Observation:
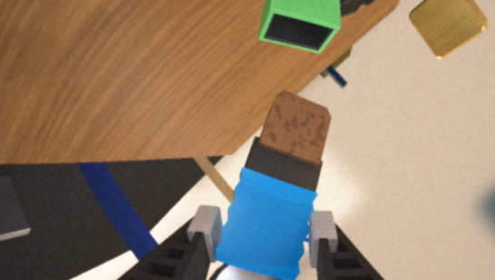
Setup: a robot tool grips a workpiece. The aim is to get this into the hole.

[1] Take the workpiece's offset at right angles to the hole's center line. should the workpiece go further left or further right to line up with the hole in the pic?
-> further left

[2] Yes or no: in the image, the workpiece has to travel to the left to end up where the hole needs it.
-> Yes

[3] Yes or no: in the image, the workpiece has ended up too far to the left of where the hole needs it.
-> No

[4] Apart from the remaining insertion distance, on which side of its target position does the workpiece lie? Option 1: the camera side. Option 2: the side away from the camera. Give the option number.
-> 2

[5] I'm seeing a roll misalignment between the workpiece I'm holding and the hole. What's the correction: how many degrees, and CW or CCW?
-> 3° CW

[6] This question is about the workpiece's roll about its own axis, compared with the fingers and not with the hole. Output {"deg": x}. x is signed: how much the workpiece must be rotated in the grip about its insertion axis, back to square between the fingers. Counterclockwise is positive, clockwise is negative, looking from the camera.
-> {"deg": 16}

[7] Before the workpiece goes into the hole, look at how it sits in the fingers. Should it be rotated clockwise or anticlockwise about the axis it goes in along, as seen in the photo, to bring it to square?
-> It should be rotated anticlockwise.

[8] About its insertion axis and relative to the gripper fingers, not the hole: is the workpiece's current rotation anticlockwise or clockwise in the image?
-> clockwise

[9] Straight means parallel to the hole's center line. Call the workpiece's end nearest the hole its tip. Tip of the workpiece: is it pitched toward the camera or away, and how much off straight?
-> Away, 9°

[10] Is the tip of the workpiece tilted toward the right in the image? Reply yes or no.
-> yes
